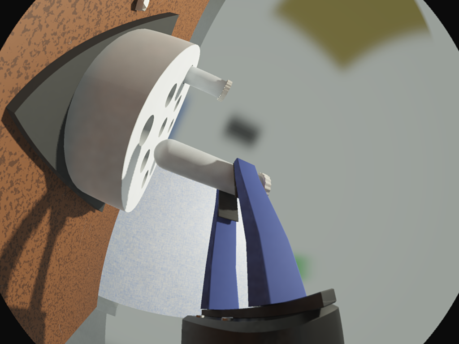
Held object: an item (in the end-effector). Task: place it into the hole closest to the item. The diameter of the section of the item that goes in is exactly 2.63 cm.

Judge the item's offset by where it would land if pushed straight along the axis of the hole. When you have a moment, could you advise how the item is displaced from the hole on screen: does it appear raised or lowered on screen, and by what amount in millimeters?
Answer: Lowered, 12.0 mm
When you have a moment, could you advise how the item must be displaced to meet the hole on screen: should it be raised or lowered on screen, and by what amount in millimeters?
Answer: Raised, 12.0 mm
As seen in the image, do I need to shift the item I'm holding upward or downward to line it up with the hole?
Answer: upward
